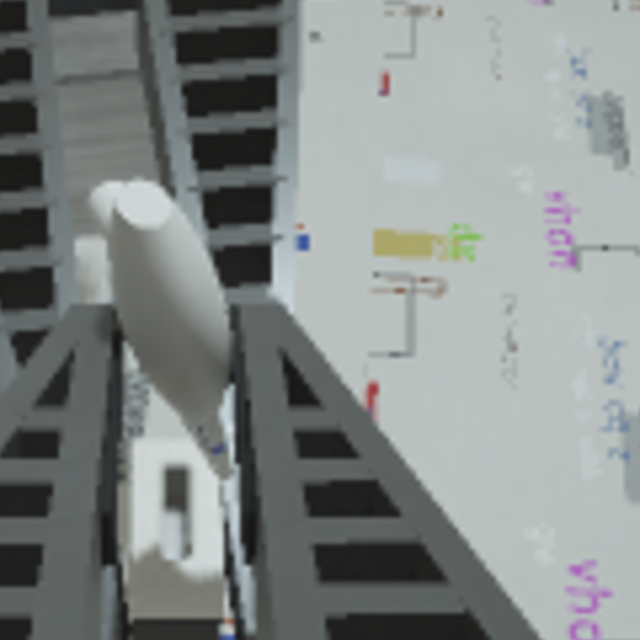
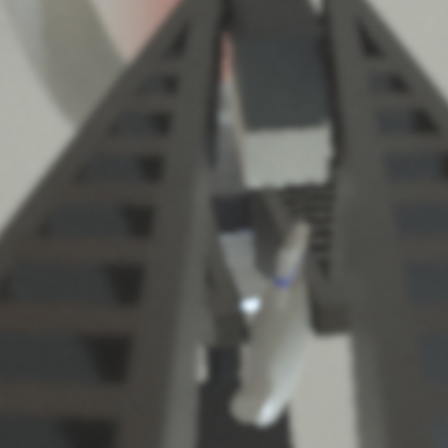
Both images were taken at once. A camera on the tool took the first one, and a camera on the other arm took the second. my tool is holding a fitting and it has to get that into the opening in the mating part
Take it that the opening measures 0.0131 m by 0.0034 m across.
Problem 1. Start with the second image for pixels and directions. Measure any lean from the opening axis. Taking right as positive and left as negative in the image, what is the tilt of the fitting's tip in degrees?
9.0°

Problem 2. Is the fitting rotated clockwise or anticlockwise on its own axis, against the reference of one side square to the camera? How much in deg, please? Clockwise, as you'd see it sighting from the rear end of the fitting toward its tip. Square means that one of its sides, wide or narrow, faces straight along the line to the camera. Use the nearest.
10.8° anticlockwise

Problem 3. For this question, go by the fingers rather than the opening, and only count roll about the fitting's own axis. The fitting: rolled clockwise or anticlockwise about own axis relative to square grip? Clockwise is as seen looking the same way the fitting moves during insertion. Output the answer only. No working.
Anticlockwise

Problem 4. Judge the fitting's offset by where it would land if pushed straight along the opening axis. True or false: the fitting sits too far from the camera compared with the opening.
True

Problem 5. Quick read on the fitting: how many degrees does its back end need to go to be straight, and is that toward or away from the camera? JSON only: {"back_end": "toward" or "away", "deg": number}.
{"back_end": "away", "deg": 8.3}

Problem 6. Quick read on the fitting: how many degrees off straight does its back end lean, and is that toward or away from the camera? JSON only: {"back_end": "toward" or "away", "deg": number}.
{"back_end": "toward", "deg": 8.3}

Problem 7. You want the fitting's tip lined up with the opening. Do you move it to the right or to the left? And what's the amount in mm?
2.8 mm left

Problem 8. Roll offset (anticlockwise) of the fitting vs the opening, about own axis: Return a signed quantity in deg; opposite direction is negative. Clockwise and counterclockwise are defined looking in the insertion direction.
24.7
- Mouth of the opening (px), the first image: (176, 509)
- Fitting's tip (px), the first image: (206, 446)
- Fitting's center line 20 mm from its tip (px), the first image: (173, 320)
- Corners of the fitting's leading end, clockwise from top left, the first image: (179, 417), (192, 411), (234, 476), (220, 483)
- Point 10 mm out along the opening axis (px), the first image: (176, 465)
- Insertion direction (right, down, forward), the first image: [-0.02, 0.61, 0.79]
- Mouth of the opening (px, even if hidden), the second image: (276, 147)
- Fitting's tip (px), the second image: (295, 236)
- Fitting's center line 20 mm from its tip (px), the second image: (276, 339)
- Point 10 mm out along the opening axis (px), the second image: (276, 202)
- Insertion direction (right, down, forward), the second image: [-0.02, -0.92, -0.40]
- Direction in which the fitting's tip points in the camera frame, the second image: [0.14, -0.96, -0.26]
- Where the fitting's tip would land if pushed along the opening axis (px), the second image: (294, 134)
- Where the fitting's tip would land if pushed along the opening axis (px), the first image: (204, 533)
